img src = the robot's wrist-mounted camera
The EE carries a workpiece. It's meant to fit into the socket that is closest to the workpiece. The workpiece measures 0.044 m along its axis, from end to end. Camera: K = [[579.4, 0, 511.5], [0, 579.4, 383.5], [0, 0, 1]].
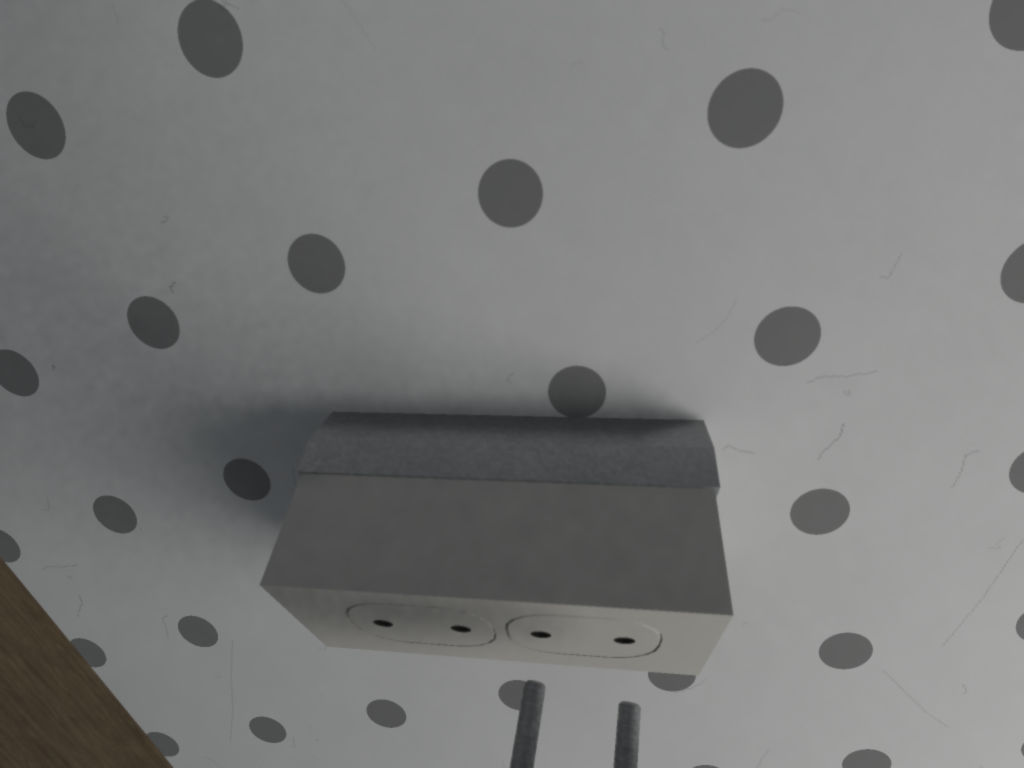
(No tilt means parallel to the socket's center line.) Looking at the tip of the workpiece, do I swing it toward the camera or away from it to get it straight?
Away
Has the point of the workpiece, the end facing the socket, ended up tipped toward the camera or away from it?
Toward the camera
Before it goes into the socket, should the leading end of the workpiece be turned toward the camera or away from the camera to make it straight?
away
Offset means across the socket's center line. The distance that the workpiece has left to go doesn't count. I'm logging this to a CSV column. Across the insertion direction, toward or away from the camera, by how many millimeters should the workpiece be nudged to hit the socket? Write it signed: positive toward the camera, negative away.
-10.5
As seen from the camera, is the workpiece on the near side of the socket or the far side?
near
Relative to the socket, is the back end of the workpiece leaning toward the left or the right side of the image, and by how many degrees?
Toward the left side, 6 degrees
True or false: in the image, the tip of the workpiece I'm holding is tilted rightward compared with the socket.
True
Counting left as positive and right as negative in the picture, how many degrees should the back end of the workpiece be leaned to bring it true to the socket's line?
-6°
